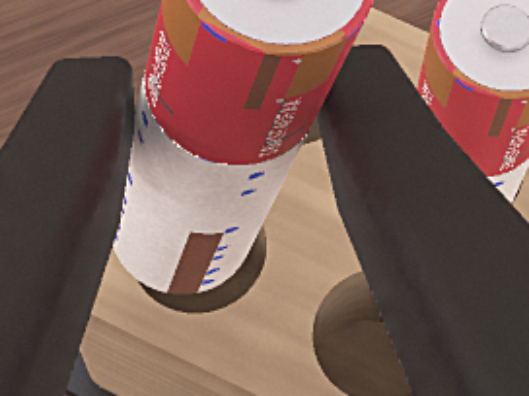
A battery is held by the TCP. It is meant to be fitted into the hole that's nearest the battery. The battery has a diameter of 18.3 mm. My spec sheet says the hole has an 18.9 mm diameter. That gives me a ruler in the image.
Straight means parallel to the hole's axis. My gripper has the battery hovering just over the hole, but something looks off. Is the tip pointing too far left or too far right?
Too far left.

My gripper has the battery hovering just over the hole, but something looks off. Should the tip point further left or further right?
Further right.

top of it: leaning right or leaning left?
right

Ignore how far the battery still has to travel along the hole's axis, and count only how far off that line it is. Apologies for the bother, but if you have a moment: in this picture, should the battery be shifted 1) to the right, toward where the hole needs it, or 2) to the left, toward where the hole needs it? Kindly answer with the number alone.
1

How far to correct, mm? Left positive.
-2 mm

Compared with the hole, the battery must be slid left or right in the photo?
Right

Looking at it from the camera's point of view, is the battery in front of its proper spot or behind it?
front

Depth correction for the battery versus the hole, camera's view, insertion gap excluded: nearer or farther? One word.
farther
